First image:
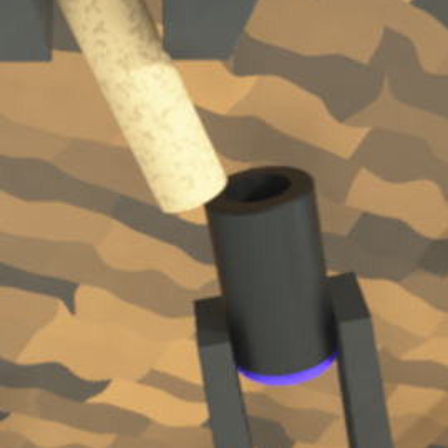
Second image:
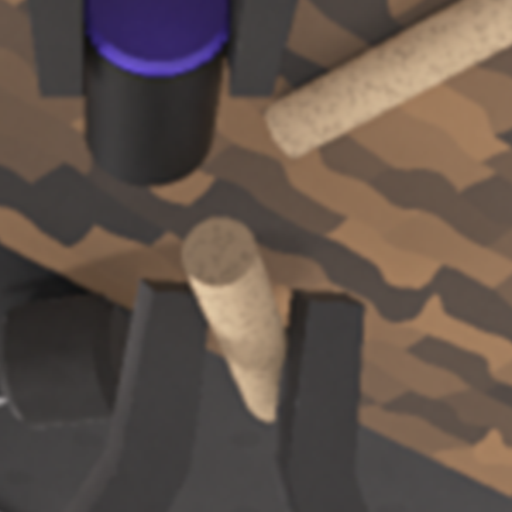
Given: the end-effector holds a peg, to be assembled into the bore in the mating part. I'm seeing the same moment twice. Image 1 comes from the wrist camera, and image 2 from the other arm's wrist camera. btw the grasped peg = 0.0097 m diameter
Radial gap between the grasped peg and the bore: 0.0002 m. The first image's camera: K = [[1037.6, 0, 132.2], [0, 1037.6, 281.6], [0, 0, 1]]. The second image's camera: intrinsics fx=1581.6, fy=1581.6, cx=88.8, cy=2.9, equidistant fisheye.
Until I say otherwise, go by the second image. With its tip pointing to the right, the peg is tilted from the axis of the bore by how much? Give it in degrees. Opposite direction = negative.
-13
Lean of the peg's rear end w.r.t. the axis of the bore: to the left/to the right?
right
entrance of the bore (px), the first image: [257, 187]
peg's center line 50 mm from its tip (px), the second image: [268, 375]
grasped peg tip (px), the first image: [193, 192]
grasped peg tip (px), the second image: [218, 252]
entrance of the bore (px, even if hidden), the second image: [149, 130]
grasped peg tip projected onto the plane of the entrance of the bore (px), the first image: [202, 239]
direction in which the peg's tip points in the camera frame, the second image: [-0.23, -0.53, -0.82]
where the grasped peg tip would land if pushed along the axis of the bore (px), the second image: [222, 229]
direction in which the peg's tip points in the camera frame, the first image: [0.43, 0.80, 0.42]
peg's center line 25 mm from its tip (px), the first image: [113, 26]
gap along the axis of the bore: 7.1 mm
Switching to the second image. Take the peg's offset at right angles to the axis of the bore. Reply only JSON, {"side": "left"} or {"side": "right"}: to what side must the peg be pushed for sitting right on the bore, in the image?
{"side": "left"}
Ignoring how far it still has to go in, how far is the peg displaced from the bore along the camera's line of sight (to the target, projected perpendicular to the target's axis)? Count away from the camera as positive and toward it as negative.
-12.8 mm
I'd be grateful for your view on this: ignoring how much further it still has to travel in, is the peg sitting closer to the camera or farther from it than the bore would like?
closer
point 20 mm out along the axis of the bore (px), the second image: [144, 196]
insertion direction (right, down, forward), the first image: [0.21, 0.87, 0.45]
